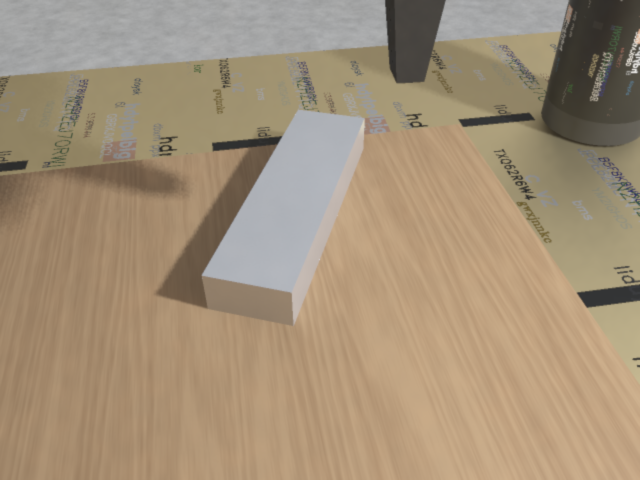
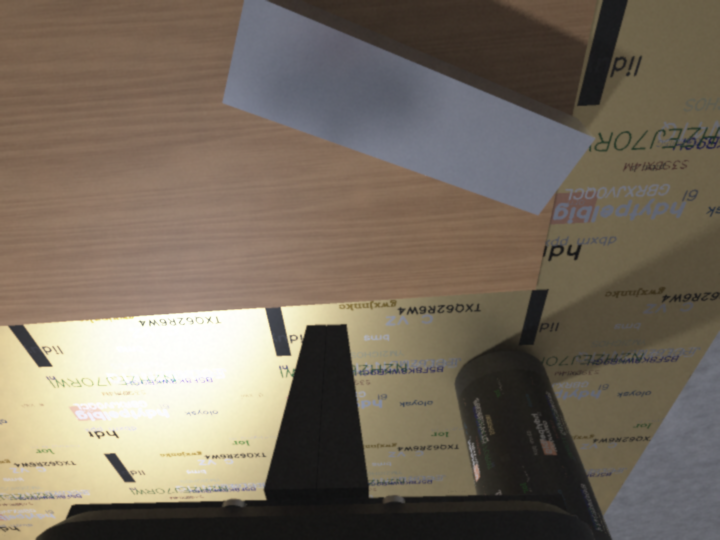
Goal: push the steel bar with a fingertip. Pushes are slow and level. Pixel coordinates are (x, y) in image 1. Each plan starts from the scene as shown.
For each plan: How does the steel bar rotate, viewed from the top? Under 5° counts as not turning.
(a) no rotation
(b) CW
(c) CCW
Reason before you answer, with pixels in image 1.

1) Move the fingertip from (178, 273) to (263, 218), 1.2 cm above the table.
Center of mass: (296, 201)
Looking along the push, its line passes 0.1 cm left of the center of mass.
The fingertip meets that side 62° from head-on, so it slides along it, and the force ends up right of the center of mass.
That turns it counterclockwise.
Answer: c

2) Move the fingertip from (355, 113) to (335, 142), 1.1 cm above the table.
Center of mass: (296, 201)
The line of the push goes through the center of mass.
That leaves almost no lever to turn it.
Answer: a

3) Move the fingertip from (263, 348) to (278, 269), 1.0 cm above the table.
Center of mass: (296, 201)
Looking along the push, its line passes 0.3 cm left of the center of mass.
That leaves almost no lever to turn it.
Answer: a

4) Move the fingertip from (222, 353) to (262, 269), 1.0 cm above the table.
Center of mass: (296, 201)
The line of the push goes through the center of mass.
That leaves almost no lever to turn it.
Answer: a
